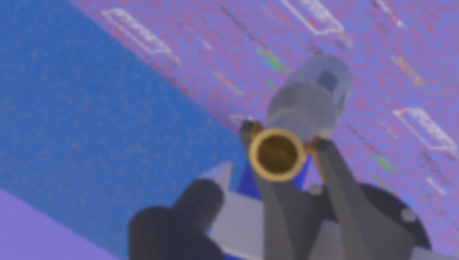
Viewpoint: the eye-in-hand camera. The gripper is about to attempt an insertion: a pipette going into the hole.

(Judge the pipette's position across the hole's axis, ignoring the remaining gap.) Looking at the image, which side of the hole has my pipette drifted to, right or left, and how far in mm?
Left, 9.0 mm
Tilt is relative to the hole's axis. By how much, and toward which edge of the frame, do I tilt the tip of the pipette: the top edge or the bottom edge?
2° toward the bottom edge
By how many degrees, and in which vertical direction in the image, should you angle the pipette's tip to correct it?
2° down
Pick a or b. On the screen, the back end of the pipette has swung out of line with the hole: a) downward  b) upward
a
